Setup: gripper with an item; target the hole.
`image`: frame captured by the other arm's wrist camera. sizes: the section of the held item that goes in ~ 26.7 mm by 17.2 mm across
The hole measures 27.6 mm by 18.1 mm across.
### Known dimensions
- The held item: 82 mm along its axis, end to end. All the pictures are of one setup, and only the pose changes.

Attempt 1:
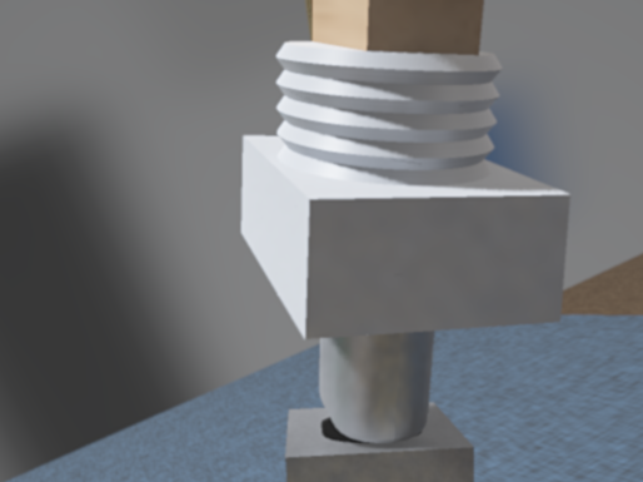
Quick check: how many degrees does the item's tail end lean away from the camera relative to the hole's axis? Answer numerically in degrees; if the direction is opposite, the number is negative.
-15
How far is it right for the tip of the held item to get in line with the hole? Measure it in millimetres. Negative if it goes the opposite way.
-0.4
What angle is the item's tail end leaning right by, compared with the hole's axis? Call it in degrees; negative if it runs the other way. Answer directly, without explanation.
4
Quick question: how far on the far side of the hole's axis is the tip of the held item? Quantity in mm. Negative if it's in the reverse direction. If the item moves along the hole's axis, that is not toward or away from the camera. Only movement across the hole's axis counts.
-6.0
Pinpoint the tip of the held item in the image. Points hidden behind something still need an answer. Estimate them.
x=371, y=410
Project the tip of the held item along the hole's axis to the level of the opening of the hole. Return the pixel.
x=372, y=432
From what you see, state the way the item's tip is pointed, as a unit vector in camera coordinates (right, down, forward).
[-0.04, 0.88, 0.47]

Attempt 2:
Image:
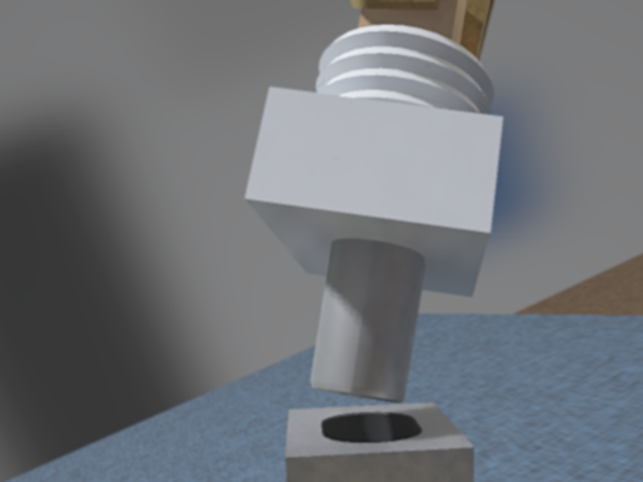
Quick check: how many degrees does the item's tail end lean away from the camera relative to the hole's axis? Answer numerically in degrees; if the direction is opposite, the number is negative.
12
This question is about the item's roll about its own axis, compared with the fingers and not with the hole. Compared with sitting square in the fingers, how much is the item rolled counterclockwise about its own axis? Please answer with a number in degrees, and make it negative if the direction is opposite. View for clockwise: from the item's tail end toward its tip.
10
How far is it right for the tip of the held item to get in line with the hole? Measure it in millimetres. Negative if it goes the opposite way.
2.1
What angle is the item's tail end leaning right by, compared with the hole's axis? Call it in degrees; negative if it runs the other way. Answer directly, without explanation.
11
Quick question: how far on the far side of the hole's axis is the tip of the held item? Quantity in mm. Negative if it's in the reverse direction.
-2.4
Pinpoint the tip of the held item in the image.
x=358, y=395
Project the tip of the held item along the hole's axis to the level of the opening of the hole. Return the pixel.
x=359, y=429
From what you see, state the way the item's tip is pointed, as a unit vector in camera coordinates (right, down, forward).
[-0.16, 0.99, 0.02]

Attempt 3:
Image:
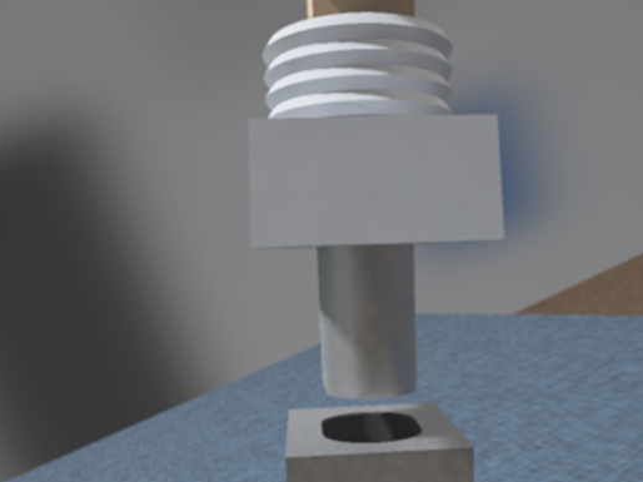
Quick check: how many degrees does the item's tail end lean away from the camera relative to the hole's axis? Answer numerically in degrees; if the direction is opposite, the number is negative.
0
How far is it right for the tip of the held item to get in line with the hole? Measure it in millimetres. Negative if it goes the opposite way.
0.0
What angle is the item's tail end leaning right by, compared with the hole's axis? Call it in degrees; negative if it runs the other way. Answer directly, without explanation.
0
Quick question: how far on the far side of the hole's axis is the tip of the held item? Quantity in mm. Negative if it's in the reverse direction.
0.0
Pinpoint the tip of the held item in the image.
x=368, y=387
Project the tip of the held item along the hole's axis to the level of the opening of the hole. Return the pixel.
x=370, y=426
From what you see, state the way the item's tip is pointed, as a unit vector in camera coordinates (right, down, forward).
[0.03, 0.97, 0.23]

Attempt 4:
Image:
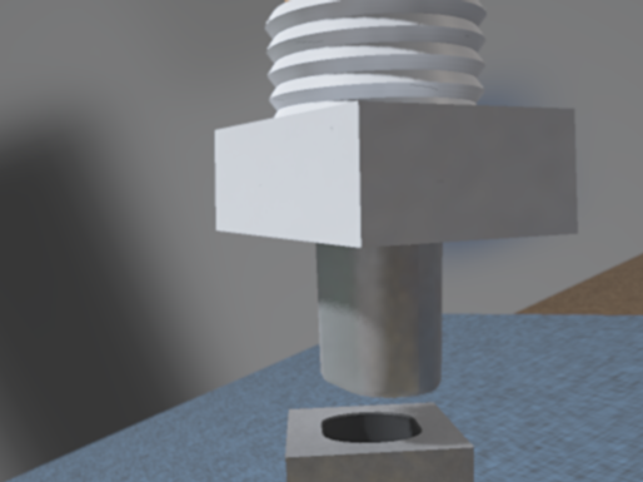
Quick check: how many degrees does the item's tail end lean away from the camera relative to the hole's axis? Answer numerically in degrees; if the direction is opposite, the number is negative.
-5
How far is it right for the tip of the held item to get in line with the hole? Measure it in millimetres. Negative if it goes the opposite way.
-2.1
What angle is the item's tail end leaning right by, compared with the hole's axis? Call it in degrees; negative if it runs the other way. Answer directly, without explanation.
1
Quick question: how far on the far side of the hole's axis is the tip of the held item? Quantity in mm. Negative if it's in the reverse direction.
-6.8
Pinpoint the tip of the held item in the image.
x=379, y=380
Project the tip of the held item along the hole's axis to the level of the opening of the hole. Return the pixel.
x=381, y=433
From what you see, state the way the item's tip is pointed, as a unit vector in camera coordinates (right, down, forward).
[0.02, 0.95, 0.31]

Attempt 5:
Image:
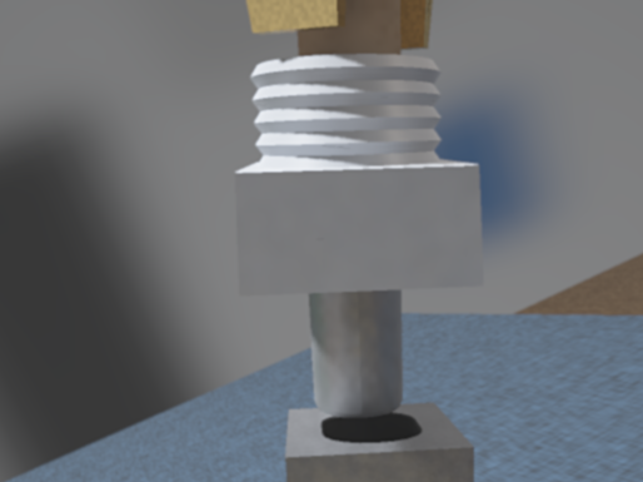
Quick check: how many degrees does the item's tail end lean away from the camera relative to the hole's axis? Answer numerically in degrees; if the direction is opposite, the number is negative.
-8
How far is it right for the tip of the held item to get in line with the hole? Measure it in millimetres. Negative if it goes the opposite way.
2.2
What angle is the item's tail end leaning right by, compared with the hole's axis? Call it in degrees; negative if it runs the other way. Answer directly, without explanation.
0
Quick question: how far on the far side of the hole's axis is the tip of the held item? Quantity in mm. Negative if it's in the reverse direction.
6.4
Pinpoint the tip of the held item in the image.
x=357, y=396
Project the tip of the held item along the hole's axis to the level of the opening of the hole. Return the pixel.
x=358, y=419
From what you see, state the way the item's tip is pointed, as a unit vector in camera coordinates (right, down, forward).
[0.03, 0.93, 0.36]

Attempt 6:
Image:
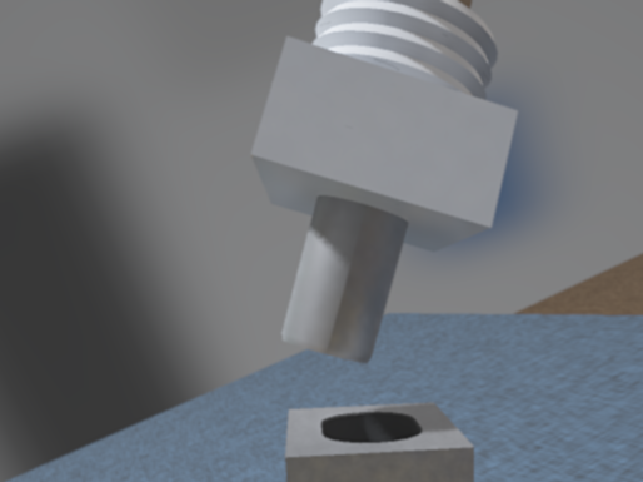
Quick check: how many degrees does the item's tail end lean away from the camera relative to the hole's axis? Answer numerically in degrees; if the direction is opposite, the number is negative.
4
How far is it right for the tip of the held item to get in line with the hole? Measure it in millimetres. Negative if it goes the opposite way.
8.1
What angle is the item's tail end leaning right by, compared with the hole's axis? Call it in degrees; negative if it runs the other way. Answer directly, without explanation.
18
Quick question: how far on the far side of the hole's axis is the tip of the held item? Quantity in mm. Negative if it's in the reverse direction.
2.2
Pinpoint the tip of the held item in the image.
x=325, y=350
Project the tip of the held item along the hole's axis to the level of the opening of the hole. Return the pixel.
x=328, y=425
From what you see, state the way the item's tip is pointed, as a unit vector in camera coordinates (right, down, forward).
[-0.27, 0.95, 0.14]

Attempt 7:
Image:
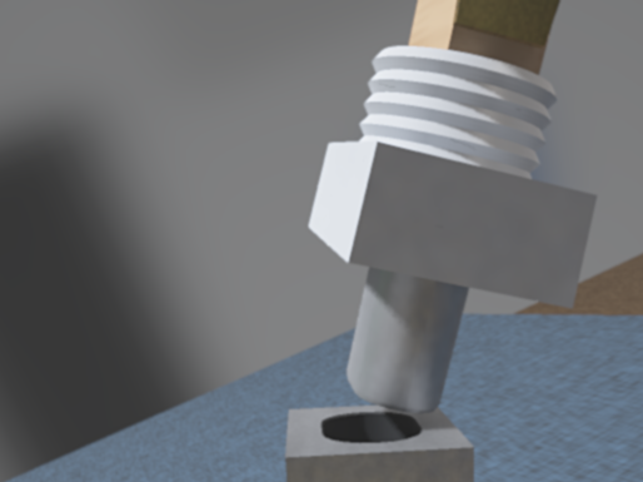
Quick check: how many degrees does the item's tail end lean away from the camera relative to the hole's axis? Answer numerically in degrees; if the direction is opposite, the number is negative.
-5
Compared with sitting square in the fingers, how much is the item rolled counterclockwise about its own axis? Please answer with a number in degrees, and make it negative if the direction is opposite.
6
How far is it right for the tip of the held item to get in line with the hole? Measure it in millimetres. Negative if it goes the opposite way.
-4.2
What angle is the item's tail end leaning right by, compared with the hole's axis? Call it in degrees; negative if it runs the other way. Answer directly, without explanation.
14
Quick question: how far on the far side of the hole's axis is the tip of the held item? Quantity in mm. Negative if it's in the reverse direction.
7.1
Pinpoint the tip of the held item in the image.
x=390, y=392
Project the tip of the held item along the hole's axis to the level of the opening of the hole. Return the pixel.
x=391, y=417
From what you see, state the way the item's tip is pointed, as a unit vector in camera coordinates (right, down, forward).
[-0.22, 0.93, 0.30]
